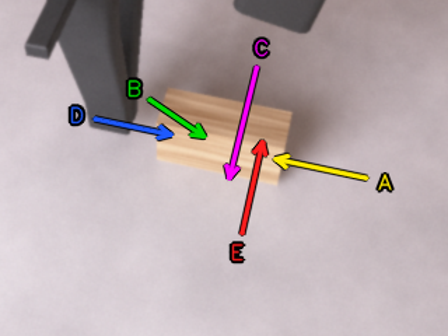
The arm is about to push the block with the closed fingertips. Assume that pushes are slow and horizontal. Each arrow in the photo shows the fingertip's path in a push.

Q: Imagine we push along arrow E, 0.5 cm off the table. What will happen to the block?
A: It slides, and turns counterclockwise by about 50° (seen from above).
